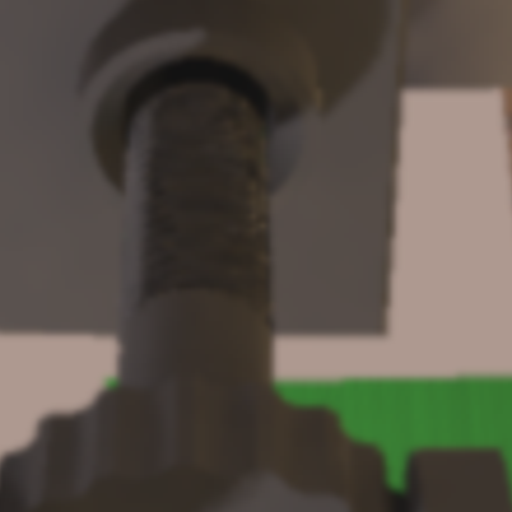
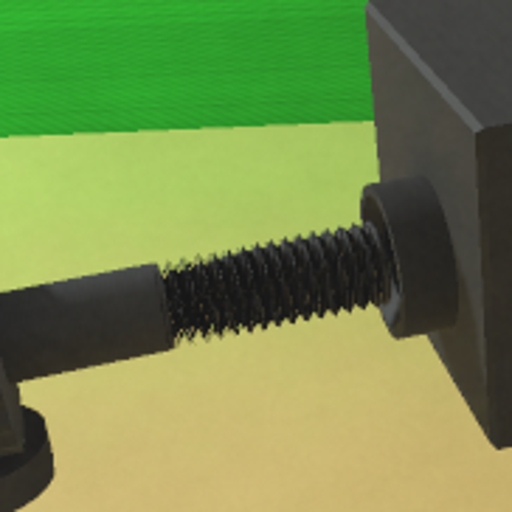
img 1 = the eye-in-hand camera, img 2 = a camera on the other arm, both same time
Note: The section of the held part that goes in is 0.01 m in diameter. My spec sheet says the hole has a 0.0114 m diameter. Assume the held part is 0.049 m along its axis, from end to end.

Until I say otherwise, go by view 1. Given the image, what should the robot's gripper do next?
It's lined up and straight, so slide it straight in.
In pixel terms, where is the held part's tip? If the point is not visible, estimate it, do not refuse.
x=197, y=137
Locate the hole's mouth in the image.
x=197, y=136
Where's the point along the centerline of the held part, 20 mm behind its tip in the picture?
x=196, y=305
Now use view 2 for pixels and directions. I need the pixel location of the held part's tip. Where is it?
x=380, y=262
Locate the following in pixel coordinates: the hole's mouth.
x=381, y=262
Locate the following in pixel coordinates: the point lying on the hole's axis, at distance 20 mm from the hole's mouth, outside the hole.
x=204, y=297
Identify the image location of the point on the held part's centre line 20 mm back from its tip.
x=203, y=298
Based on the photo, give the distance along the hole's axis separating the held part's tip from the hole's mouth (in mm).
0.1
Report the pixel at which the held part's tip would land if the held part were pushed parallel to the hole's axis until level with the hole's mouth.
x=381, y=262
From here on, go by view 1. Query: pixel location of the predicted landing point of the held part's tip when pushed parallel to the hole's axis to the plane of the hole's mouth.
x=197, y=136
